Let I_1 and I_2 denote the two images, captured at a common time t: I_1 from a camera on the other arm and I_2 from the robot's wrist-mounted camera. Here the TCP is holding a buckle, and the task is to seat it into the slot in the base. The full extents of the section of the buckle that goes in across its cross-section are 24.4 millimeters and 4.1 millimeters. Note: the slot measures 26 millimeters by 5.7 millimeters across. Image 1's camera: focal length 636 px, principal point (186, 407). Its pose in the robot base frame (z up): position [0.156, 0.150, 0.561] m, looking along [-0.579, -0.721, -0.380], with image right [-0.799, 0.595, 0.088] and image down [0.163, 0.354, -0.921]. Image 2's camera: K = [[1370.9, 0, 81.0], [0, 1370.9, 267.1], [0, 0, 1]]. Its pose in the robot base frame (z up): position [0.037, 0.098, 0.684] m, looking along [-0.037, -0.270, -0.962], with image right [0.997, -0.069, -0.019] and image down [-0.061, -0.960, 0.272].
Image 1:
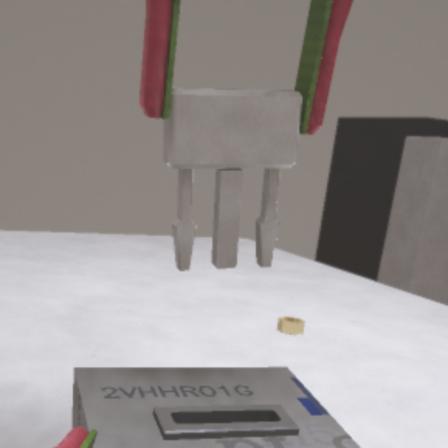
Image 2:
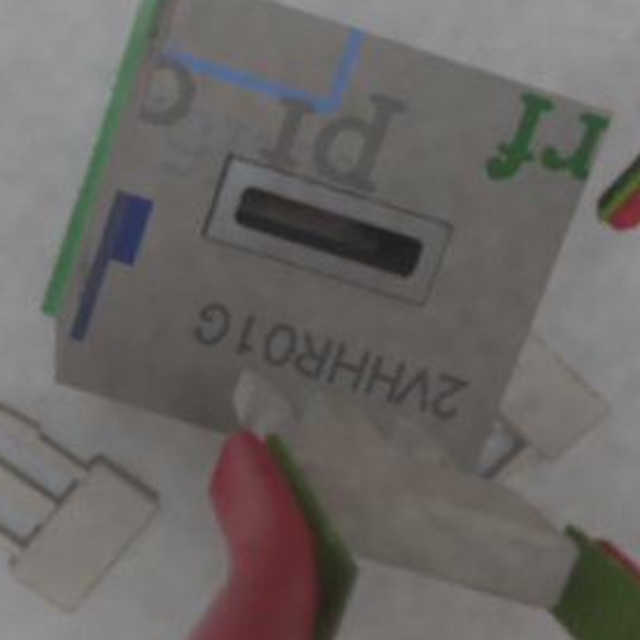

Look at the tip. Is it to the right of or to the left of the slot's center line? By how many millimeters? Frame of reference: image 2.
Left, 5.5 mm
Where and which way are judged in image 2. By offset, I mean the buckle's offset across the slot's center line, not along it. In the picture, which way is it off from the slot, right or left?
left
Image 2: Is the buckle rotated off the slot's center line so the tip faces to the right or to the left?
Left
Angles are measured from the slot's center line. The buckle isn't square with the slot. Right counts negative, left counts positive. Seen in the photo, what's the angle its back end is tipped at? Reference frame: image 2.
-4°
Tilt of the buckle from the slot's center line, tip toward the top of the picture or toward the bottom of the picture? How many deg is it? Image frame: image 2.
Up, 2°
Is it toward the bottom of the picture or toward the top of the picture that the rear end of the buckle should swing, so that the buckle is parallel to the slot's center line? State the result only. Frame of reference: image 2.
Up
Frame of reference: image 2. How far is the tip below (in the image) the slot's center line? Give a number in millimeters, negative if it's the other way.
16.3
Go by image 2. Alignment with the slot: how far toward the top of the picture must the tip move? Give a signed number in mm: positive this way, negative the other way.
16.3
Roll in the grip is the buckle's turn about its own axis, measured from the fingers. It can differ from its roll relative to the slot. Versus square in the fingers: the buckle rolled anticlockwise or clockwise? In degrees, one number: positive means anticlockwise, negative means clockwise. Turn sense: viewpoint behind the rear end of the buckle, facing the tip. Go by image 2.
-1
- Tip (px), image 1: (223, 266)
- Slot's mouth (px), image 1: (226, 416)
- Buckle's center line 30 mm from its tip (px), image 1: (232, 125)
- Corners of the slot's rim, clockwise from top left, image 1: (169, 412), (274, 409), (282, 421), (175, 424)
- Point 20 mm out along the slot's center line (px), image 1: (239, 336)
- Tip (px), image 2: (325, 412)
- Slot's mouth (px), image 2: (328, 232)
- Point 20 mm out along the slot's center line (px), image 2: (359, 258)
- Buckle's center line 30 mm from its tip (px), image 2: (408, 513)
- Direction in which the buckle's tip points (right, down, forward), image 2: [-0.09, -0.21, 0.97]
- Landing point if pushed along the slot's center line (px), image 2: (284, 349)
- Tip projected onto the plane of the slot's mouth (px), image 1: (207, 383)
